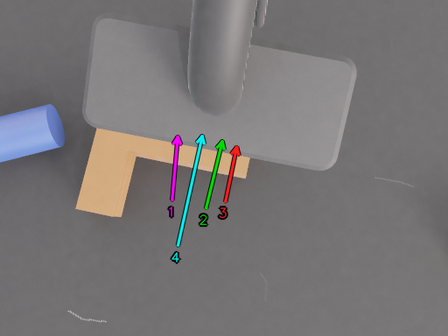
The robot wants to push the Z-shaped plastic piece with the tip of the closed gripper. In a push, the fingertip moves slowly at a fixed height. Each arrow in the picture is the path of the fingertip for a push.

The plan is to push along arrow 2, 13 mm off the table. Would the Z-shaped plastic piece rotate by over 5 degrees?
Yes.
